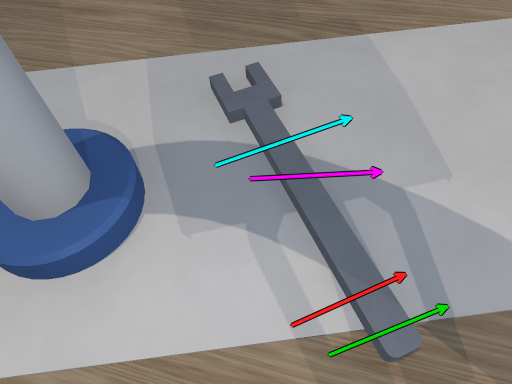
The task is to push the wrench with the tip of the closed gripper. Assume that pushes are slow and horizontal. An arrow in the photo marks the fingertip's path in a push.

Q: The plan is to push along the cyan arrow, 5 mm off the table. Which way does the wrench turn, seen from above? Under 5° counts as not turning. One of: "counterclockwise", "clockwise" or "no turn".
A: clockwise
